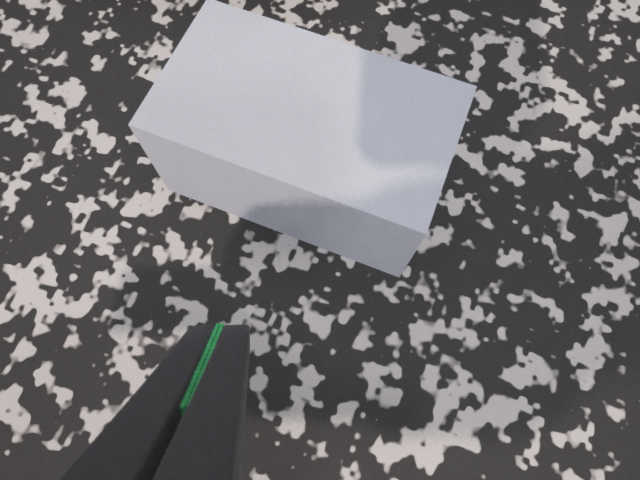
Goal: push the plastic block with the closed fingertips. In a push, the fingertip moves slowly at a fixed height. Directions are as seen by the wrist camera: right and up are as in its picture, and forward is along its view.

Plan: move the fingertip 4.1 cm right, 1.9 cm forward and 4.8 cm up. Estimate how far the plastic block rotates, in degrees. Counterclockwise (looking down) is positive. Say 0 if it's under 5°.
34
